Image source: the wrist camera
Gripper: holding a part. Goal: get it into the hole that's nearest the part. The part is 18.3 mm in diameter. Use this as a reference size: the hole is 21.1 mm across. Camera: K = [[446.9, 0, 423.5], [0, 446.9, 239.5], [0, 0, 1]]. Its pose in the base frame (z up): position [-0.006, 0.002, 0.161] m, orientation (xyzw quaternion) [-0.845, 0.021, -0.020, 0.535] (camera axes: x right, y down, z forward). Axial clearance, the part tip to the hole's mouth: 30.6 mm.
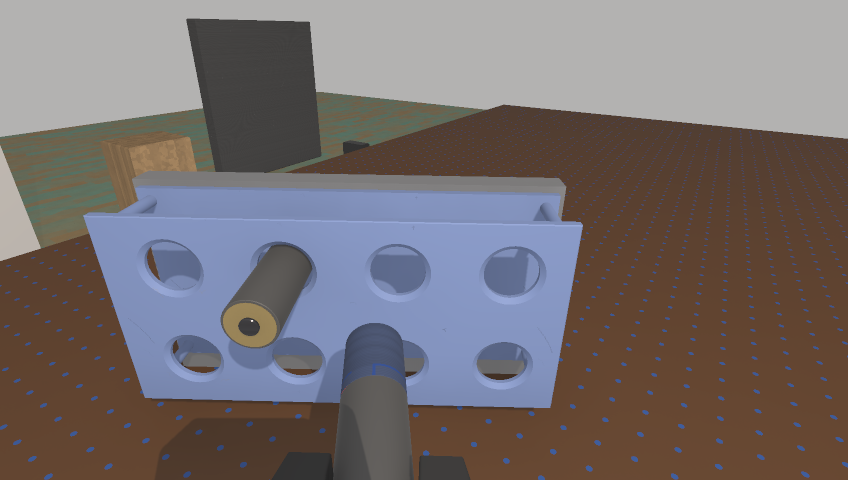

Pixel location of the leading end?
[374, 345]
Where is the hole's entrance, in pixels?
[397, 274]
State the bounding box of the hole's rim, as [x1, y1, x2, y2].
[369, 248, 425, 297]
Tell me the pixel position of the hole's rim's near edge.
[401, 249]
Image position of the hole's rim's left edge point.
[369, 269]
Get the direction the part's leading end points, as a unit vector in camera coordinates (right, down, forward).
[-0.10, -0.42, 0.90]
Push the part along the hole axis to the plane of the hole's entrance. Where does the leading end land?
[384, 294]
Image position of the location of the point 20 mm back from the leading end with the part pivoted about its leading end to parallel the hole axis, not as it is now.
[365, 391]
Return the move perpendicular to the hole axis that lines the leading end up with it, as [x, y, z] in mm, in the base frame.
[5.3, -0.4, 9.1]
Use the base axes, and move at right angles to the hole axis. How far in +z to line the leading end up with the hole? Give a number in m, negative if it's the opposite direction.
0.009
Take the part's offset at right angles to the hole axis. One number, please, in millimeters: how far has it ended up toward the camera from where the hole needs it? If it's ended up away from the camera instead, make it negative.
-10 mm
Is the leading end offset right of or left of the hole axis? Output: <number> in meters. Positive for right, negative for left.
-0.004
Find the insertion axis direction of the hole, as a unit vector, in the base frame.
[0.08, 1.00, 0.00]
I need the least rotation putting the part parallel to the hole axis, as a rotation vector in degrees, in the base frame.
[0, 0, -7]
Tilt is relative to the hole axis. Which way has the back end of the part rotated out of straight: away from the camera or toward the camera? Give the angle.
Toward the camera, 1.6°
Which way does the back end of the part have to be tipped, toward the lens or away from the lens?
Away from the lens
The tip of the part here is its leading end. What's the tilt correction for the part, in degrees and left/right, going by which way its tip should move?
6.5° right
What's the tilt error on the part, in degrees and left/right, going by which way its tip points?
6.5° left
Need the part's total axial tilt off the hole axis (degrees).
6.7
